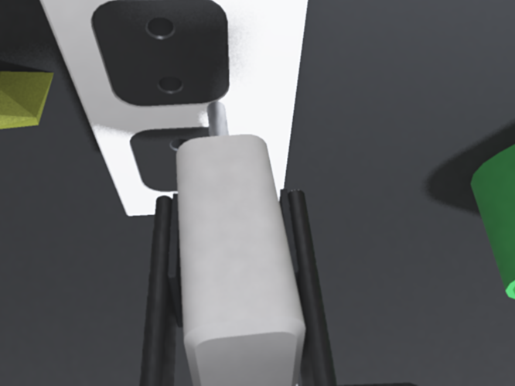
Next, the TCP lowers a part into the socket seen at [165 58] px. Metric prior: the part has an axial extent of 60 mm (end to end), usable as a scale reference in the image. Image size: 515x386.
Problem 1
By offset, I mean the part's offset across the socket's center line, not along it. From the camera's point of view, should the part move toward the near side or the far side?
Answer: Toward the near side.
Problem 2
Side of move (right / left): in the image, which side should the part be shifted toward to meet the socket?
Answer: Left
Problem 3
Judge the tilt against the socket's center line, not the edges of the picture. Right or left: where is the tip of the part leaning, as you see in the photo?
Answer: left
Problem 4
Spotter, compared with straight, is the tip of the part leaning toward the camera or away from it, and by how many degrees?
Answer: Away from the camera, 12°
